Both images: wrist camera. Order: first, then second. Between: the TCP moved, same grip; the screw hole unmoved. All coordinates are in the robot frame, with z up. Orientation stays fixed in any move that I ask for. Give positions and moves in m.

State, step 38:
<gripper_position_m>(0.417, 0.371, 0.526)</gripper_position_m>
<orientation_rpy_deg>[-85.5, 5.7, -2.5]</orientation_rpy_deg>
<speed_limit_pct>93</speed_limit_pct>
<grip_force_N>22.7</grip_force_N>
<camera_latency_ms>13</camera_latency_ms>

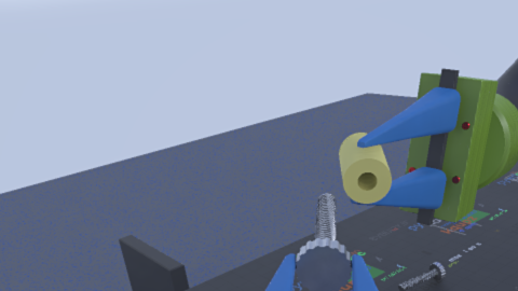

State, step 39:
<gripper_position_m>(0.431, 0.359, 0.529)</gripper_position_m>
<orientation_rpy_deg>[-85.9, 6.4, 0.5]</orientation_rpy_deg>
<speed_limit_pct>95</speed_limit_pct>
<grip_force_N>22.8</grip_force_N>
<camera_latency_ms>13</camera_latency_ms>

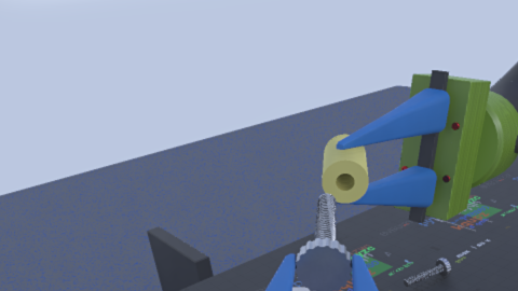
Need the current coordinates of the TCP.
(0.431, 0.359, 0.529)
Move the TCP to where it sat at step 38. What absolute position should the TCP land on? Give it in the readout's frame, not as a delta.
(0.417, 0.371, 0.526)
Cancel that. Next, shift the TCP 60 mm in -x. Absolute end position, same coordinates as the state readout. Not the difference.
(0.371, 0.359, 0.529)
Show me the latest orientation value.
[-85.9, 6.4, 0.5]
